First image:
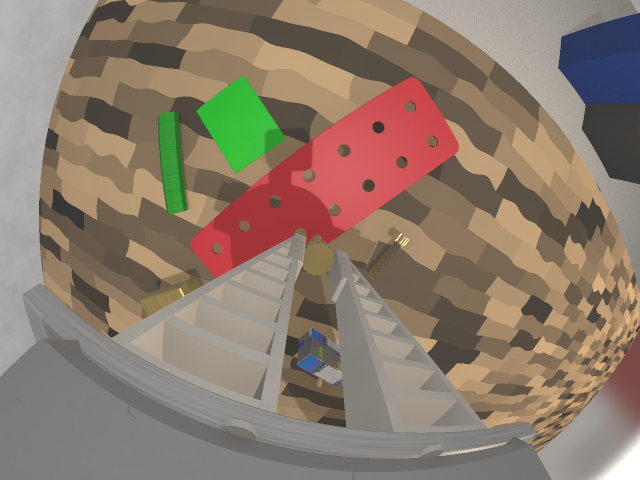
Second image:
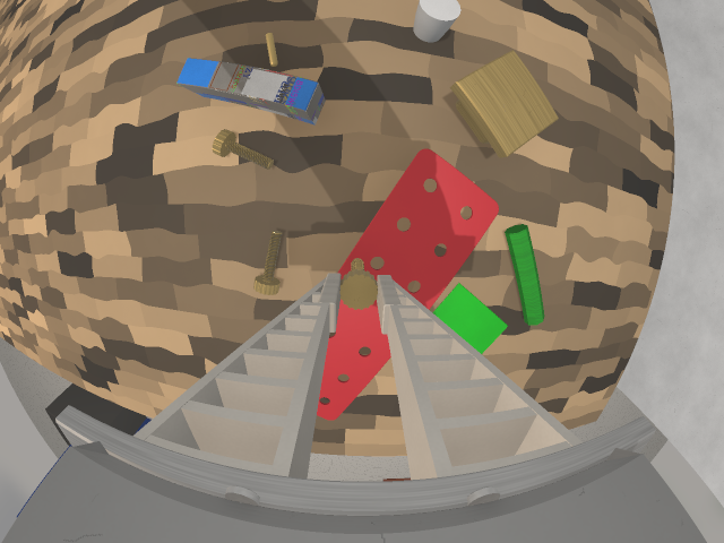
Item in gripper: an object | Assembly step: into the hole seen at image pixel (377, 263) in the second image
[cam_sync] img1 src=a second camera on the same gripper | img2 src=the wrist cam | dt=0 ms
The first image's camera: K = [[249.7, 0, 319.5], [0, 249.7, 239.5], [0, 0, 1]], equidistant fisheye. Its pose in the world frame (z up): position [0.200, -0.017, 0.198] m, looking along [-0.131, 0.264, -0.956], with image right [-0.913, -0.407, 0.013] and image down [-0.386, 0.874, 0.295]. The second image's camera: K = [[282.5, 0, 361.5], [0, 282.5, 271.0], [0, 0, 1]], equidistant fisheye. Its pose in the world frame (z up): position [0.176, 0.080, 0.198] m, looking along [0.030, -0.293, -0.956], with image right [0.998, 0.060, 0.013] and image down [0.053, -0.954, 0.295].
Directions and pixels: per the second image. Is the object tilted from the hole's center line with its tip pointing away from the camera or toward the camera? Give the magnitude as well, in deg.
Toward, 3.1°
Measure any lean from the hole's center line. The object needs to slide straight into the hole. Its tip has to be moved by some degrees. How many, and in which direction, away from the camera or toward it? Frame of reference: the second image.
3.1 degrees, away from the camera.
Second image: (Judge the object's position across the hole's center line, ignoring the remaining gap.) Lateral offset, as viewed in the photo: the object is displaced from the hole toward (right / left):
Left
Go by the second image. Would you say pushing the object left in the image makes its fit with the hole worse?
Yes
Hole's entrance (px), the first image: (300, 234)
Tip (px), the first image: (316, 240)
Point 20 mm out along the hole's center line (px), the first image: (298, 242)
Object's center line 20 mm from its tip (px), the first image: (317, 247)
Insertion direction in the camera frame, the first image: [-0.01, -0.29, 0.96]
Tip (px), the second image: (357, 263)
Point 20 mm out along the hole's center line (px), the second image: (379, 272)
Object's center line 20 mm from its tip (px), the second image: (358, 275)
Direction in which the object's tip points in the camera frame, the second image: [-0.03, -0.34, 0.94]
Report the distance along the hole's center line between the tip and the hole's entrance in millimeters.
Can't tell exactly at this size: roughly 0 to 16 mm. A closer look would settle it.
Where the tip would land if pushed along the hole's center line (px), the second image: (357, 263)
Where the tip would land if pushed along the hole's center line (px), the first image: (316, 240)
